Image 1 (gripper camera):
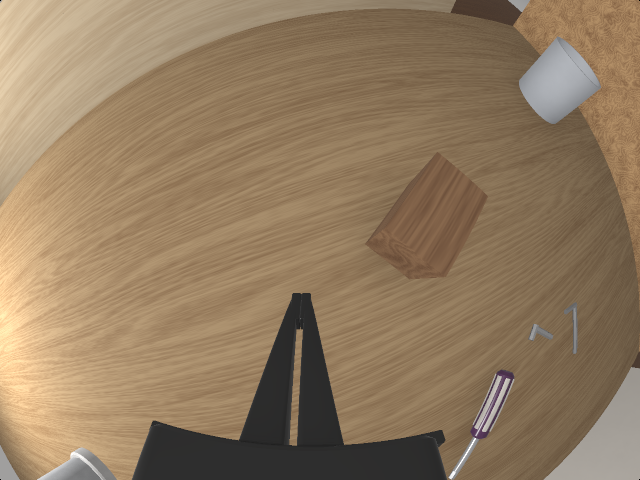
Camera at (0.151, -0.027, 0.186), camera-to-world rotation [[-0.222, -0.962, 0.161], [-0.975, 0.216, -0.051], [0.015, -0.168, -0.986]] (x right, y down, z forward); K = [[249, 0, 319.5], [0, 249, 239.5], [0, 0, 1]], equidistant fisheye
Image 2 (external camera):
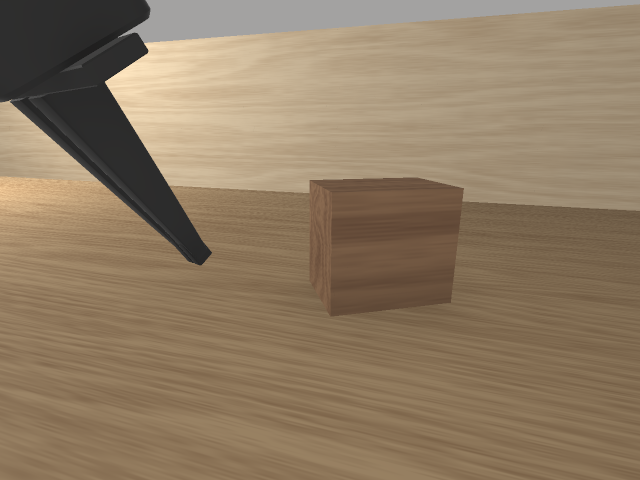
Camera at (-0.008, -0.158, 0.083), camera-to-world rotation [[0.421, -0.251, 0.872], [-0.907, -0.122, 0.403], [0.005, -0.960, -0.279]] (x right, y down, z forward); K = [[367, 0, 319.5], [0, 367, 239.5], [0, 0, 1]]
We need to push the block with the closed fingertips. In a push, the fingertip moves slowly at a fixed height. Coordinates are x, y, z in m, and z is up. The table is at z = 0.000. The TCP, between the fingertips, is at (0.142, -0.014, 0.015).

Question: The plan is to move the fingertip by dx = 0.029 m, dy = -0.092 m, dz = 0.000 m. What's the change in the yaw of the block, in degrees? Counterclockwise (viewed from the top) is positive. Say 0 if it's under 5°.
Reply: 0
